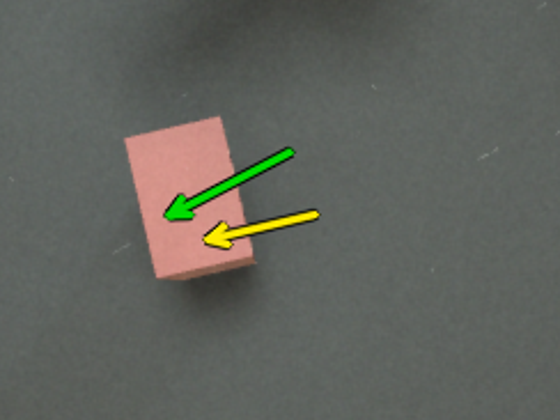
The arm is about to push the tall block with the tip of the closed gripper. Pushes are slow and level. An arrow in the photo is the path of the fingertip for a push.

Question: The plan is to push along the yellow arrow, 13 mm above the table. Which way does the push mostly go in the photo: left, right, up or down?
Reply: left

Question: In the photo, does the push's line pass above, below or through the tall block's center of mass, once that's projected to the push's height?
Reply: Below it

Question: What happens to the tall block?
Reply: It slides, and turns clockwise by about 30° (seen from above).
